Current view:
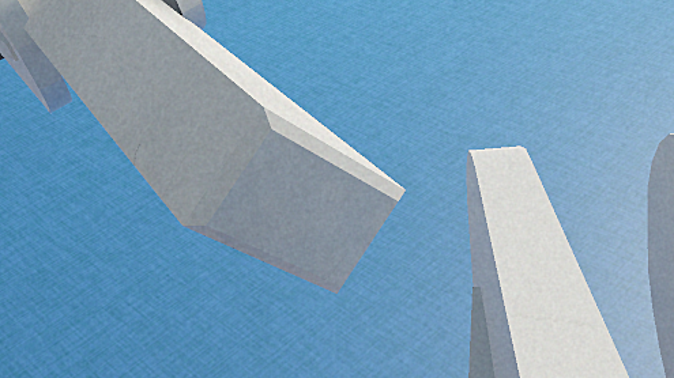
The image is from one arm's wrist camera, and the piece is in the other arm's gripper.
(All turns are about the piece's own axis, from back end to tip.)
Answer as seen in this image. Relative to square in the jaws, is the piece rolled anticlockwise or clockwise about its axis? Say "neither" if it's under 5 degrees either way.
anticlockwise
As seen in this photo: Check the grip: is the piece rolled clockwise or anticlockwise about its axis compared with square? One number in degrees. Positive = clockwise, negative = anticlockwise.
-30
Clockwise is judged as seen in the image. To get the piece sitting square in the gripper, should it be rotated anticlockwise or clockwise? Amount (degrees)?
clockwise, 30 degrees
